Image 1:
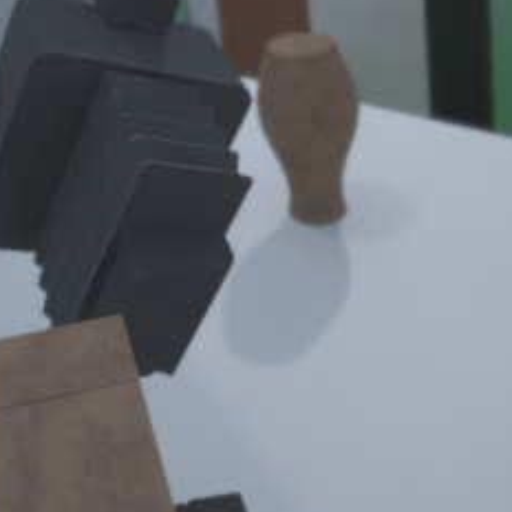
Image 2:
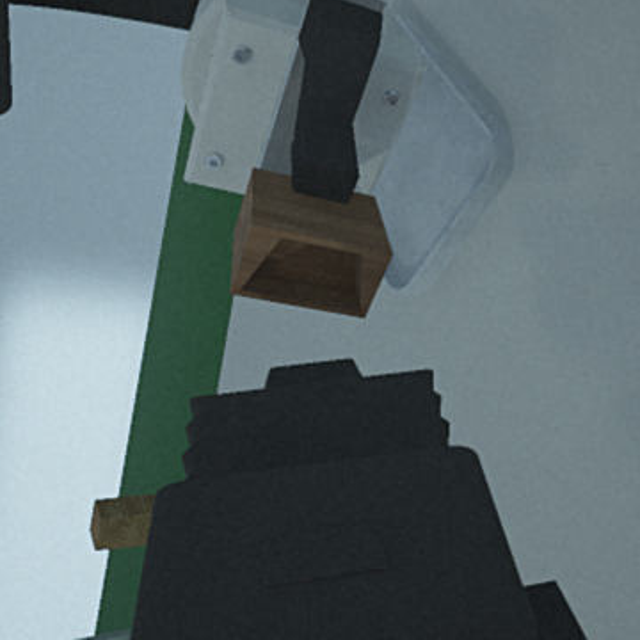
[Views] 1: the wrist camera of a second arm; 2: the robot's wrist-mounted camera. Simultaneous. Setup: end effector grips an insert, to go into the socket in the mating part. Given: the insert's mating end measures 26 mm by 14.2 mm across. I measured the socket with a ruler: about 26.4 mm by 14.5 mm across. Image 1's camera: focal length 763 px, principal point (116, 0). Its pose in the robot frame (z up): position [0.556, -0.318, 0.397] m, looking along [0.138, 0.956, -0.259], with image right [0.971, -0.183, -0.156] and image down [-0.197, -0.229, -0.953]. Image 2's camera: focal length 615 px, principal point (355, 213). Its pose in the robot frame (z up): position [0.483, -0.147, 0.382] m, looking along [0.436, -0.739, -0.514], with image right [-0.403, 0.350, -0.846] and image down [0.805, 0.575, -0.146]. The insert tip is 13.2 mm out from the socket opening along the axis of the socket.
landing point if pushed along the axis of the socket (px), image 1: (188, 400)
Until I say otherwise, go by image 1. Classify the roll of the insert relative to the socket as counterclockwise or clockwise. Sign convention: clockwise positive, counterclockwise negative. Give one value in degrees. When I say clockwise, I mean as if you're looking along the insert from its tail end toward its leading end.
-21
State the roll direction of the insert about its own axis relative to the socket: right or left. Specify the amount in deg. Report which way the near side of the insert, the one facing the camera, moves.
right, 21 deg
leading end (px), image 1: (162, 320)
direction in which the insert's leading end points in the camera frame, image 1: [0.23, 0.47, -0.85]
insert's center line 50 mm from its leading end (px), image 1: (94, 119)
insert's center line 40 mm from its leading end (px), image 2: (331, 593)
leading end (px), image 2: (314, 386)
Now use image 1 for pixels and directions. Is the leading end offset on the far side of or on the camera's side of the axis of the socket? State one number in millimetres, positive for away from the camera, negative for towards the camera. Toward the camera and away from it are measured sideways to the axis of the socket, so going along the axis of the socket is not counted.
7.1
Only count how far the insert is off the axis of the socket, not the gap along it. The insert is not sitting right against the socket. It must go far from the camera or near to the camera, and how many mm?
Near to the camera, by 7.1 mm.
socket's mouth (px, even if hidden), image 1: (57, 406)
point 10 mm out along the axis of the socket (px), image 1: (46, 340)
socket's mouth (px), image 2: (311, 274)
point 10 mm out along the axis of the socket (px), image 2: (315, 306)
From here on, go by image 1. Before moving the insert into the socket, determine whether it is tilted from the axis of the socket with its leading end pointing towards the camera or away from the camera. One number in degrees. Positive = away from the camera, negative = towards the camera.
1
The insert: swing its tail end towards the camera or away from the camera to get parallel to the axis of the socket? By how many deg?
away, 1 deg
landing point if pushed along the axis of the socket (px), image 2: (309, 341)
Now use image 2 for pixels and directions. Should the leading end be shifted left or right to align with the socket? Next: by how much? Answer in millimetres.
right, 2.0 mm
